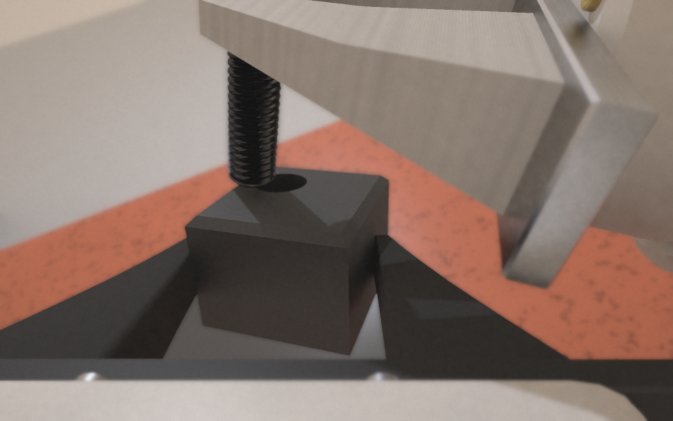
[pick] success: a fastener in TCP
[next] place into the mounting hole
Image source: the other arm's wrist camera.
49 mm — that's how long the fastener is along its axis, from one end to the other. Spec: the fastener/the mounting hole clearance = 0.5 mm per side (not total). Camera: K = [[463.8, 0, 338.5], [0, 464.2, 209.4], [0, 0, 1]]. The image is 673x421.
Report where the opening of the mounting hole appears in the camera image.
[280, 182]

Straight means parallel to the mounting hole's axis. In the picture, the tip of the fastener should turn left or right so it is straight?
right

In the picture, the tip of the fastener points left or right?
left

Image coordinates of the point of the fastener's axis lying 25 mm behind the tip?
[254, 80]

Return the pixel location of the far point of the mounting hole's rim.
[279, 173]

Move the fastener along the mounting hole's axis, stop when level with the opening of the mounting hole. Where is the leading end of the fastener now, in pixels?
[252, 181]

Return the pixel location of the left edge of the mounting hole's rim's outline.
[254, 184]

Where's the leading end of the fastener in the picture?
[251, 174]

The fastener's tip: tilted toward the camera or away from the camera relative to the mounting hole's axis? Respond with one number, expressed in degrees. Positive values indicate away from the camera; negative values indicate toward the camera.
16

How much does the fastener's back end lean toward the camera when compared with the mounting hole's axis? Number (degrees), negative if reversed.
16

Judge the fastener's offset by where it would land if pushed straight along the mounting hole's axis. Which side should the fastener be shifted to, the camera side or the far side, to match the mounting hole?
The camera side, 2.5 mm.

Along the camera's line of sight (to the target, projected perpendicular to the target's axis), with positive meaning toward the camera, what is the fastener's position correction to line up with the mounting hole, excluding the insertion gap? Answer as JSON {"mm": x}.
{"mm": 2.5}

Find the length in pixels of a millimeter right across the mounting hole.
4.0

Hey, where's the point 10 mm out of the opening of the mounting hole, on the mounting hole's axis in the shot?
[277, 143]

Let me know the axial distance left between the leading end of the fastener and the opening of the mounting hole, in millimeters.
1.8 mm

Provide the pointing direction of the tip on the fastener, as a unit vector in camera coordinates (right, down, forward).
[-0.14, 0.77, 0.62]

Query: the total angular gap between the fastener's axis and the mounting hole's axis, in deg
17°
